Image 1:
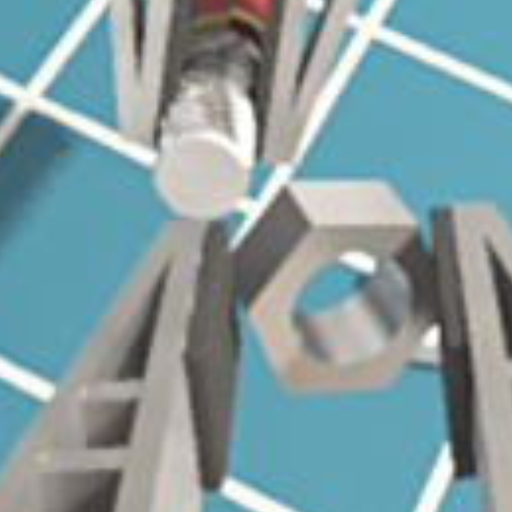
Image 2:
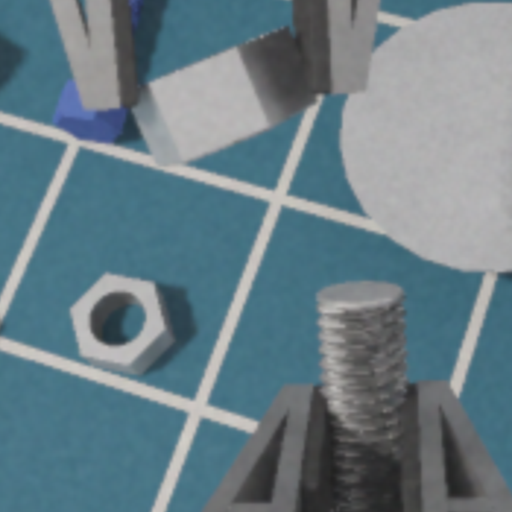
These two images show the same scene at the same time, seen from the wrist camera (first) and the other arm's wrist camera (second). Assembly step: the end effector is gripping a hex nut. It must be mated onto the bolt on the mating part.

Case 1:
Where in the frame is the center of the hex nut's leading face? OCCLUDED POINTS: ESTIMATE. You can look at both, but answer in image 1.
x=319, y=260

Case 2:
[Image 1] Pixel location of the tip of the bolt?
x=200, y=177

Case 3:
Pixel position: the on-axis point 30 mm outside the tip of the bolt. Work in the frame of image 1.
x=169, y=337

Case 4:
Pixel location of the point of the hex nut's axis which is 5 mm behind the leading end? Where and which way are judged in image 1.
x=337, y=288

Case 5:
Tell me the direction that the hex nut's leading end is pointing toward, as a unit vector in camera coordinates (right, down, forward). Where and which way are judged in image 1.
[-0.29, -0.39, 0.88]

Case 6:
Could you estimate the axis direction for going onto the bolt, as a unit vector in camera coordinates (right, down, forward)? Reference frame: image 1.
[0.04, -0.38, 0.93]

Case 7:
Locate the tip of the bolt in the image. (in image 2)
x=360, y=291

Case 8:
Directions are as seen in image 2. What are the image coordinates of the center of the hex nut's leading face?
x=237, y=135

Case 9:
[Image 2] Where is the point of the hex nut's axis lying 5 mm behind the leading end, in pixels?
x=218, y=91

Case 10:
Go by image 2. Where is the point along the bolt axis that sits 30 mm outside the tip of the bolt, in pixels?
x=347, y=10

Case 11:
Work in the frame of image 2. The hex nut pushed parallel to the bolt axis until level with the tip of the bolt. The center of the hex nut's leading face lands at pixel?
x=249, y=301

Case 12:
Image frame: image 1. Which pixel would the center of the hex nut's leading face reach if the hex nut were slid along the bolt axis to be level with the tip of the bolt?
x=322, y=173

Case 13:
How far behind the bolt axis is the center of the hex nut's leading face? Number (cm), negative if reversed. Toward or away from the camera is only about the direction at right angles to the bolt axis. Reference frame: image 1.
-0.20

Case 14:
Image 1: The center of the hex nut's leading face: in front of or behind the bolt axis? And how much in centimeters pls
0.20 cm in front

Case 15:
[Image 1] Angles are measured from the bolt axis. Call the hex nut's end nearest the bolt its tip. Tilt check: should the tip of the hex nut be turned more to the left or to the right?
right

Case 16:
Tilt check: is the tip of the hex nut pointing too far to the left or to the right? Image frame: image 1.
left
